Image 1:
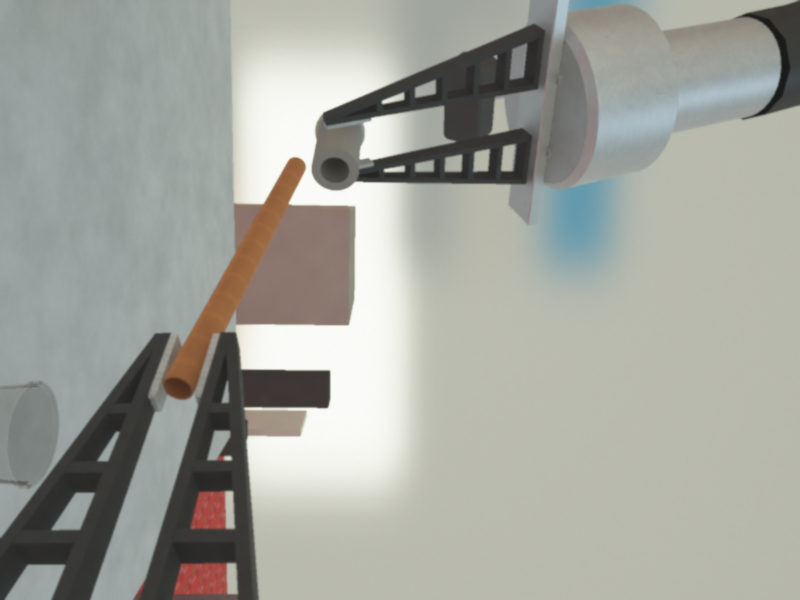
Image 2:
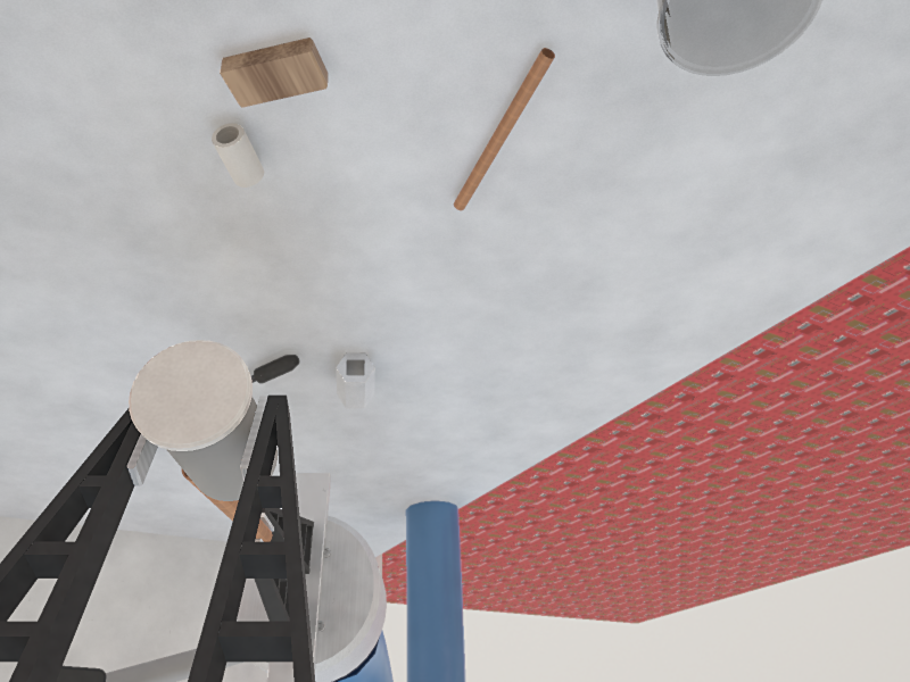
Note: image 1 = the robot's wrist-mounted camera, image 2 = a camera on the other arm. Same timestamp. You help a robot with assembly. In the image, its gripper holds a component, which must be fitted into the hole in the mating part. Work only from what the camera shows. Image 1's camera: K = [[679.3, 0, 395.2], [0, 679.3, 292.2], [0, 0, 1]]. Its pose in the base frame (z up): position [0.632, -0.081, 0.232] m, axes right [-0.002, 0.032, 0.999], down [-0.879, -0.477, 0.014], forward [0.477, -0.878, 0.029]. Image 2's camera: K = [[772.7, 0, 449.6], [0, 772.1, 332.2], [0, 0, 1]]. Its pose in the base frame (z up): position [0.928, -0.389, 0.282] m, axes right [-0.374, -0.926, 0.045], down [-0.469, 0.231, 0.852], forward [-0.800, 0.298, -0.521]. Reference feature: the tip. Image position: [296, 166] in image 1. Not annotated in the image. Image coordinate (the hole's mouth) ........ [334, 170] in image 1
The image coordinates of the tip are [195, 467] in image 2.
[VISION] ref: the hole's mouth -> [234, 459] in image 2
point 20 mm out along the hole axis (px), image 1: [330, 197]
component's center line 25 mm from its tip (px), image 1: [277, 201]
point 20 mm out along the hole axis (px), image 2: [254, 490]
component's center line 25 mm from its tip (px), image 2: [216, 489]
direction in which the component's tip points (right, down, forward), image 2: [0.06, -0.41, -0.91]
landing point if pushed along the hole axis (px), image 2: [156, 419]
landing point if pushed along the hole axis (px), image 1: [305, 126]
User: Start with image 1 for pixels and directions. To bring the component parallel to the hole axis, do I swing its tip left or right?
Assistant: left
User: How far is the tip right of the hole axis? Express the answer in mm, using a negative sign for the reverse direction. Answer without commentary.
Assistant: -13.7
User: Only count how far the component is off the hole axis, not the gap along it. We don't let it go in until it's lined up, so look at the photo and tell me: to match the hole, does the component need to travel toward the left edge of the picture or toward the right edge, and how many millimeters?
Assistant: Toward the right edge, 13.7 mm
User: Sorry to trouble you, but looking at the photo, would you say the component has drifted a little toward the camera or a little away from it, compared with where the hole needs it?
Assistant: toward
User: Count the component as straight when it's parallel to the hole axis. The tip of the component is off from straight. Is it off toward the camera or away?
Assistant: away
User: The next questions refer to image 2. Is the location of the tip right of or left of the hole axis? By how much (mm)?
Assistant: 18.6 mm left
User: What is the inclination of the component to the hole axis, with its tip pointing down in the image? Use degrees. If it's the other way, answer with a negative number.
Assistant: 7
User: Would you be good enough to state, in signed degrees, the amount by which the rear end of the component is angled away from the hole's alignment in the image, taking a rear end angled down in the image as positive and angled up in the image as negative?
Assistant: -7°
